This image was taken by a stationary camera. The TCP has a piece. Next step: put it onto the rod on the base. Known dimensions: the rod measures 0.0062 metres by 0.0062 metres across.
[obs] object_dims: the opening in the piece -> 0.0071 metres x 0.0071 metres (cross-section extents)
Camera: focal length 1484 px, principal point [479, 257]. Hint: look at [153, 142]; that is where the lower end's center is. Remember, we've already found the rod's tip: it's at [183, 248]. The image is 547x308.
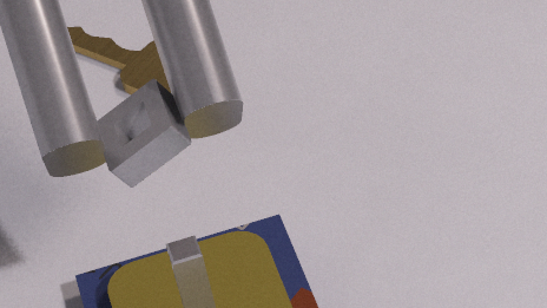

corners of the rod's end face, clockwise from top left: [167, 243], [193, 235], [199, 253], [174, 261]
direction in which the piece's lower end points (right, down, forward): [0.47, 0.47, 0.75]
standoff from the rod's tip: 29.6 mm
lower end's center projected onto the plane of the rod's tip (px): [182, 246]
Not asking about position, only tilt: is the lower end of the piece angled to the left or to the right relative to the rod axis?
right
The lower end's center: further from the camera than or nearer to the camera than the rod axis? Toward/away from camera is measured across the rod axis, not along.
further
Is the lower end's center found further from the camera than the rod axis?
yes
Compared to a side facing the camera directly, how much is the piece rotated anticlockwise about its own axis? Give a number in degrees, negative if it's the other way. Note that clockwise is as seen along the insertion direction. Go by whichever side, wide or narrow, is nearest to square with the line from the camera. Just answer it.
-20
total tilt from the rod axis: 28 degrees
